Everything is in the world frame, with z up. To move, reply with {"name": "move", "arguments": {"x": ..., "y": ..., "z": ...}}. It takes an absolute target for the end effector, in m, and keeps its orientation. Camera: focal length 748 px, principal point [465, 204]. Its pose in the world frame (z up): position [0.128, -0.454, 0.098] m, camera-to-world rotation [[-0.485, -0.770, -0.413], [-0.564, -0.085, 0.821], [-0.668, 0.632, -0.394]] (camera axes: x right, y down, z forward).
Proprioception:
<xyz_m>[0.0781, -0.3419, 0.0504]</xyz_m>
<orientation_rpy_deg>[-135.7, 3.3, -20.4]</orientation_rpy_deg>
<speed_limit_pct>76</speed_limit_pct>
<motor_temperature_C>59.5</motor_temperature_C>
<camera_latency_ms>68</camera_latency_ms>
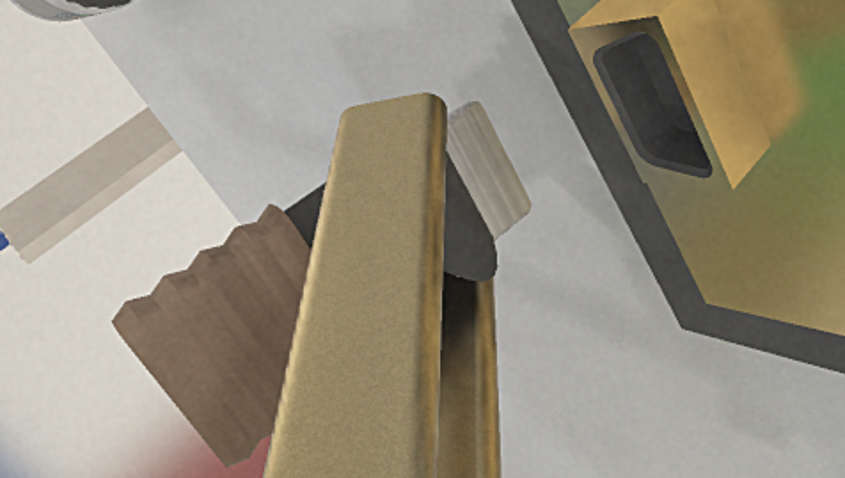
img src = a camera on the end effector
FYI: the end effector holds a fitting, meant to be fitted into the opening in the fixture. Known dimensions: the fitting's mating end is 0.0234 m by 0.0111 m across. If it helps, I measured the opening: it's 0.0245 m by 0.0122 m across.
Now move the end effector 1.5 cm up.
{"name": "move", "arguments": {"x": 0.0781, "y": -0.3419, "z": 0.0654}}
